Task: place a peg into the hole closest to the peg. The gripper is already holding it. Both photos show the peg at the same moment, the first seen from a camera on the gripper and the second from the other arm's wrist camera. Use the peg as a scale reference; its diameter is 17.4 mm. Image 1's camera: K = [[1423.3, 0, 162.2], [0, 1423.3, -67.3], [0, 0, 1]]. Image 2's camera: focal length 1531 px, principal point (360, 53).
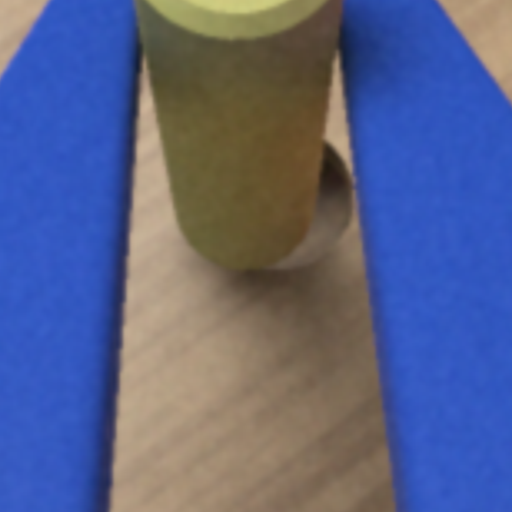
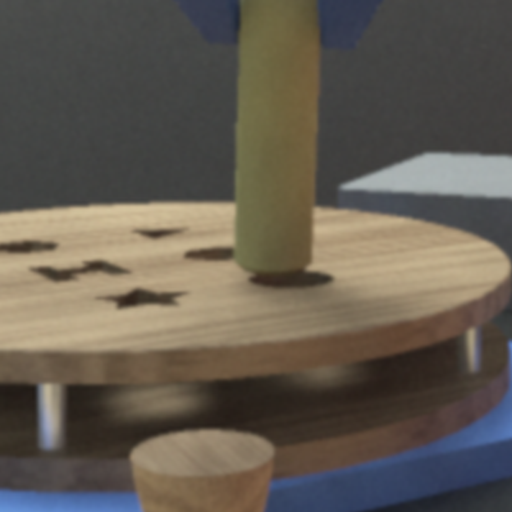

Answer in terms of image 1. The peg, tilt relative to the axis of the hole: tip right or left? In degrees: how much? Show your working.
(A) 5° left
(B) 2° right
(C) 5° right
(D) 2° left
Tip at (244, 202)
50 mm back along its center line: (239, 51)
If it were straight, that would be at (215, 12)
The difference has a component of 20.1 px right
At about 10.85 px/mm, that's 20.1 / 10.85 = 1.9 mm
Its upper end leans asin(1.9 / 50) = 2° that way, so its tip points left
So: D
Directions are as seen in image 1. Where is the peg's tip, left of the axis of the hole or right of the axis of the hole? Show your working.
Tip at (244, 202), hole at (276, 194)
Gap along the axis ≈ 3.2 mm
Pushed straight in, it lands at (245, 211)
Its miss has a component of 33.2 px left
Scale that way ≈ 8.01 px/mm
Offset = 33.2 / 8.01 = 4.1 mm
So: Left
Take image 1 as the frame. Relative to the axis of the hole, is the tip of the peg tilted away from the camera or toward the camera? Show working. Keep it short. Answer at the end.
If it were straight, the peg would be seen about 21° from end-on
It's seen about 16° from end-on
Its upper end leans 21 - 16 = 5° toward the camera, so its tip points away from the camera
So: Away
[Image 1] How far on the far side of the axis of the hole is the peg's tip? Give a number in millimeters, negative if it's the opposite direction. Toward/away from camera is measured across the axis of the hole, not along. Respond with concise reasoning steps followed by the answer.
Image 1: tip at (244, 202), hole at (276, 194)
Image 2: tip at (272, 266), hole at (291, 278)
Let g be the gap along the axis, d the offset away from image 1's camera, and s the offset to the right in image 1
s ≈ -4.2 mm
In image 1 it looks -0.6 mm out along the axis: 0.35 g + 0.94 d + 0.03 s = -0.6
In image 2 it looks 2.8 mm out along the axis: 0.98 g + 0.2 d = 2.8
Solving: g = 3.2 mm, d = -1.7 mm
So: -1.7
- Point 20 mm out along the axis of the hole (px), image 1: (270, 131)
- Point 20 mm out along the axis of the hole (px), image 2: (291, 189)
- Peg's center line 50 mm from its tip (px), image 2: (279, 42)
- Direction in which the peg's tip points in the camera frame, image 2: [-0.04, 0.99, 0.14]
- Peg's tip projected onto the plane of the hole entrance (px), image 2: (272, 280)
